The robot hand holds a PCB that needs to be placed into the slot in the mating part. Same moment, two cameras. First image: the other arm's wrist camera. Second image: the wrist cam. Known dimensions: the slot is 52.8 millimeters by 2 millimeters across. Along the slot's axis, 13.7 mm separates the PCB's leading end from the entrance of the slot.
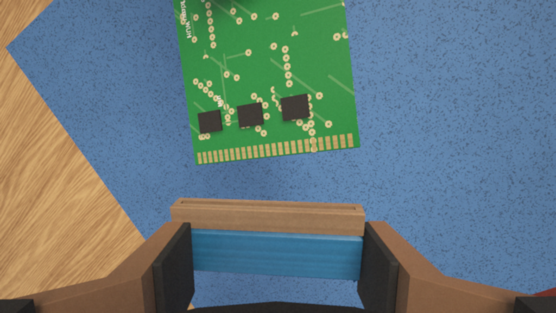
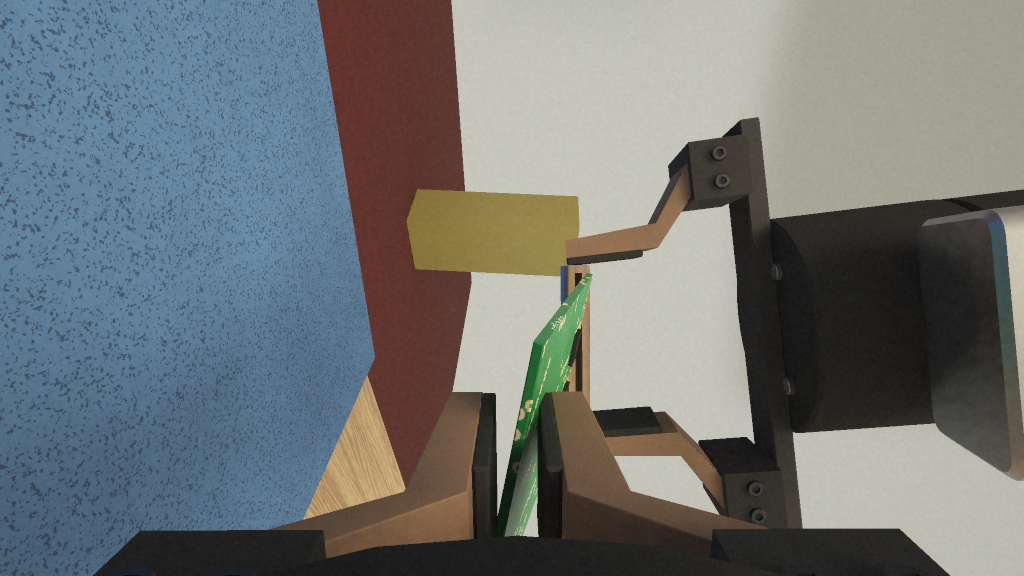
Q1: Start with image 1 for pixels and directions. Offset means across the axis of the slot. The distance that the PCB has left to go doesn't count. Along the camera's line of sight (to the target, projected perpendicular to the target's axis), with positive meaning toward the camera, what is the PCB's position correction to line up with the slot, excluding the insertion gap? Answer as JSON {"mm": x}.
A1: {"mm": 4.1}
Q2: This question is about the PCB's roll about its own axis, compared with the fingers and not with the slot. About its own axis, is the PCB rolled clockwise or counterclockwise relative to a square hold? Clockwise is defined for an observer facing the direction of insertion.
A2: clockwise
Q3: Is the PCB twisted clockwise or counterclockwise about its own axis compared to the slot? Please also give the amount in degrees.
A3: clockwise, 12.3°
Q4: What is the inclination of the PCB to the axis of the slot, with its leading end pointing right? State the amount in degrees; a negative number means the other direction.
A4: 5.9
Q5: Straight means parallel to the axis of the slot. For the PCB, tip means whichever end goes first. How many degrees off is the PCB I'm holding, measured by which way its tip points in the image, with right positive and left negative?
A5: 5.9°
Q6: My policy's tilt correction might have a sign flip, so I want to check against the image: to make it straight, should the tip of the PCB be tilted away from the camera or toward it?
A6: The tip should be tilted away from the camera.
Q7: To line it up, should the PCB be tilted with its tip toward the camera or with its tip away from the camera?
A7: Tilt it 15.0° with its tip away from the camera.
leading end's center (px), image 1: [270, 157]
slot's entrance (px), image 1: [265, 205]
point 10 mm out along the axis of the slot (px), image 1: [264, 173]
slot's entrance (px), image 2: [578, 361]
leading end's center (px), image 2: [569, 366]
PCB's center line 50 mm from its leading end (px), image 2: [529, 454]
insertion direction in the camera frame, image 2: [0.01, -0.03, 1.00]
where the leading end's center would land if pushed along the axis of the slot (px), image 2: [564, 358]
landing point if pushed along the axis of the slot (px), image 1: [271, 198]
